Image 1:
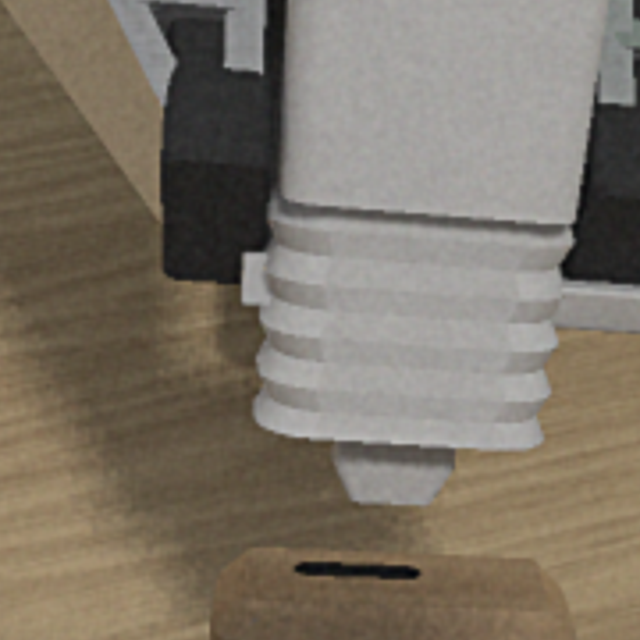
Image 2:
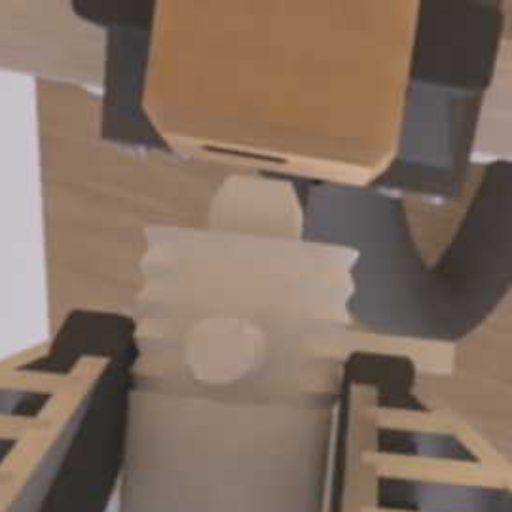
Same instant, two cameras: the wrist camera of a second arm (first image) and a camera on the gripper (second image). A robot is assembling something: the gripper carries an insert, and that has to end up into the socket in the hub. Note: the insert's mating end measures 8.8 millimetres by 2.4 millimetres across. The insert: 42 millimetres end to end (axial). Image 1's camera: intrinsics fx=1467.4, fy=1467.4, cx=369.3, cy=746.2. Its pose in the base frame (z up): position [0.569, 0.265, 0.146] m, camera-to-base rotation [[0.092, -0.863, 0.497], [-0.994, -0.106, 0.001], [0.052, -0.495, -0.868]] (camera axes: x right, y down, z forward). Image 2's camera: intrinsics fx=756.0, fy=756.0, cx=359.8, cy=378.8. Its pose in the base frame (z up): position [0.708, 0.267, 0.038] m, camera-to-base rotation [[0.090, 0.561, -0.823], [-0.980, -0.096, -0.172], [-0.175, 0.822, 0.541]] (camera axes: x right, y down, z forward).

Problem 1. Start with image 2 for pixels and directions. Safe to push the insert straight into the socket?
No. Swing the insert's rear end 2.3° to the left, pivoting on its tip. Roll it 3.9° clockwise, as seen from its rear end. Move the insert 1.8 mm to the left and 5.5 mm further from the camera. Then guide it straight in.
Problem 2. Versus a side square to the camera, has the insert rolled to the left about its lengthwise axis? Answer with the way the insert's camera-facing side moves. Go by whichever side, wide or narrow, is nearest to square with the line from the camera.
yes
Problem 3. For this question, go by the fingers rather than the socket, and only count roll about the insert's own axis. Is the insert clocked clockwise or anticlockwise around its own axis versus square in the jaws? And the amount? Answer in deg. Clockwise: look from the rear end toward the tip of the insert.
0.0°
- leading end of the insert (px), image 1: [389, 500]
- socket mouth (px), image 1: [357, 570]
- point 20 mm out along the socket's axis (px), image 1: [372, 278]
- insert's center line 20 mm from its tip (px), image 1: [419, 211]
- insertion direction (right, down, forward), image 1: [-0.05, 0.86, 0.50]
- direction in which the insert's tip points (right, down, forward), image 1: [-0.09, 0.86, 0.50]
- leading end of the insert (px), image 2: [259, 179]
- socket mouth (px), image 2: [244, 154]
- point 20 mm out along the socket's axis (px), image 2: [218, 347]
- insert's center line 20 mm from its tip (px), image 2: [239, 386]
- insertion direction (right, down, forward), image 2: [0.15, -0.99, -0.05]
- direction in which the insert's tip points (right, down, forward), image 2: [0.11, -0.99, -0.05]
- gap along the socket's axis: 3.3 mm
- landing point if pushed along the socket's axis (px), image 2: [264, 145]
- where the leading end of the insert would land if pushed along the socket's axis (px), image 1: [387, 542]
